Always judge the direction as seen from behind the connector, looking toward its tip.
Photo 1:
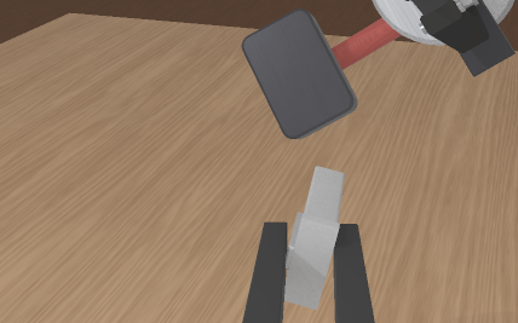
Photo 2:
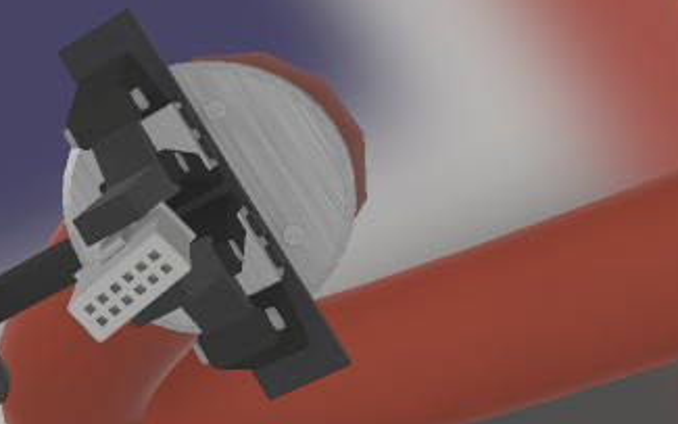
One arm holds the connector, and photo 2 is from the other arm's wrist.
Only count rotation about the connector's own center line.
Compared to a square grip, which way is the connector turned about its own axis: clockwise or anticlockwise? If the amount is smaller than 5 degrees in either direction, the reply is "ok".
Clockwise

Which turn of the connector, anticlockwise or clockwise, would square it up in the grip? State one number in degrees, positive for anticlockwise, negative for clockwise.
12

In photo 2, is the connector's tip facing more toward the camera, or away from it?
Toward
